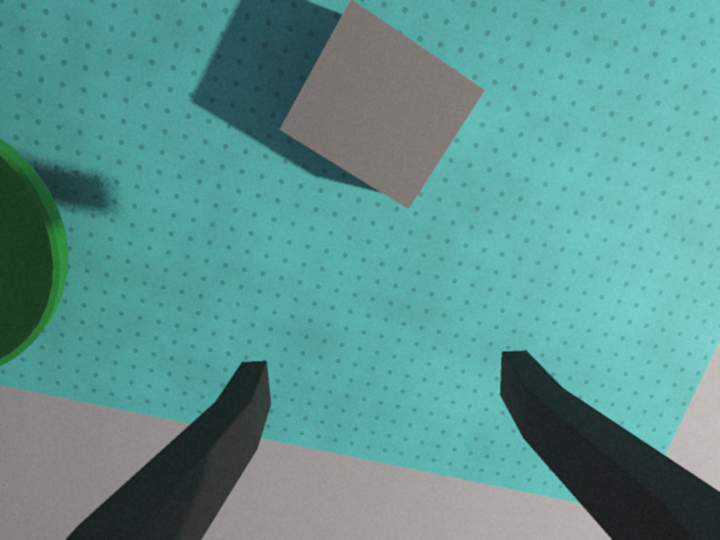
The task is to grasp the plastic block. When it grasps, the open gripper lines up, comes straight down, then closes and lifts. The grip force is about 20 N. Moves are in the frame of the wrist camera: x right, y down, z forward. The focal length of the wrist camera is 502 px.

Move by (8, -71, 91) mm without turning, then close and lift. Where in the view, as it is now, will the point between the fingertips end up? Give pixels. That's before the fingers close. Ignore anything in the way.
(391, 188)

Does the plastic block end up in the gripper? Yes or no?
No

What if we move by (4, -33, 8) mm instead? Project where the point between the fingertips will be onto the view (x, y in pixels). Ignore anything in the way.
(395, 266)

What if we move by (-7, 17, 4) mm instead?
(360, 431)
